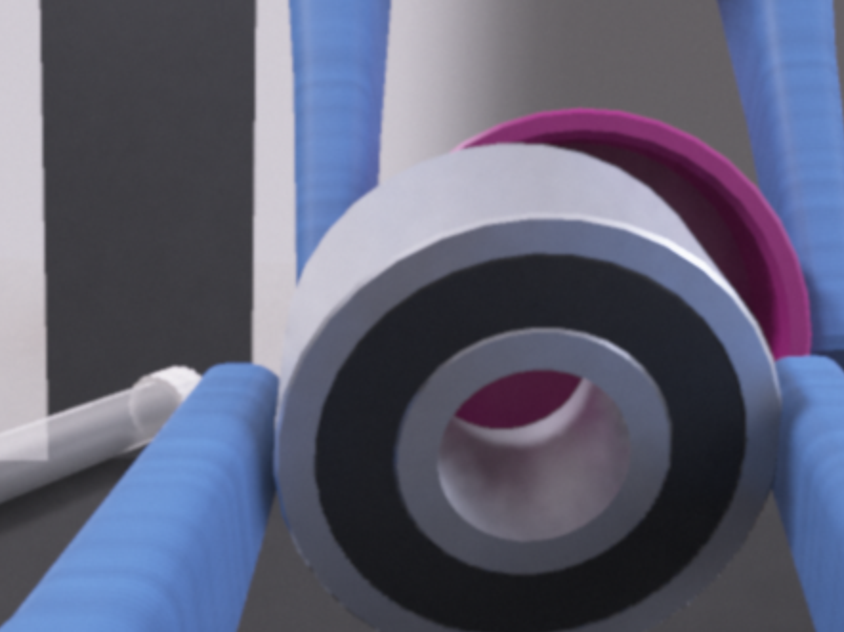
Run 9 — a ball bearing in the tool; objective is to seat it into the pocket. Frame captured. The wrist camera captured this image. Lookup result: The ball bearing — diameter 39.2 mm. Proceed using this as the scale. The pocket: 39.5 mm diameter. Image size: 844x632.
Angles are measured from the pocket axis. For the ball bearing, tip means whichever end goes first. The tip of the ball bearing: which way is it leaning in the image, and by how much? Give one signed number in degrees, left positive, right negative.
8°
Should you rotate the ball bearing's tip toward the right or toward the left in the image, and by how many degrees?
Toward the right, 8°
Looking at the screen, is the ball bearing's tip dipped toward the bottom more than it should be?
No
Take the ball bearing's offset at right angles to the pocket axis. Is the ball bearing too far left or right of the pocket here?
left
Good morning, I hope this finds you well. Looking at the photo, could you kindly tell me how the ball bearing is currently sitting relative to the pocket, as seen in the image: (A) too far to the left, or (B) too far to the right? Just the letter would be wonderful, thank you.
A
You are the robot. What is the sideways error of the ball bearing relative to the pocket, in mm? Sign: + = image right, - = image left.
-7 mm
